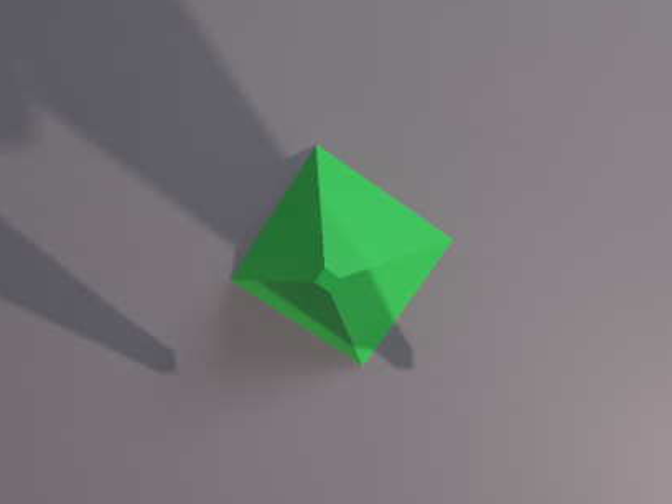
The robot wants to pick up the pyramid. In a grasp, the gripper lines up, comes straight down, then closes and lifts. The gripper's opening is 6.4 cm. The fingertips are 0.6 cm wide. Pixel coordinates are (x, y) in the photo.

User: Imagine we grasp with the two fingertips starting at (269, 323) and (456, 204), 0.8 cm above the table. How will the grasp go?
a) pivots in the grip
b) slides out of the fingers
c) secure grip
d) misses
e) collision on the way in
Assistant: b
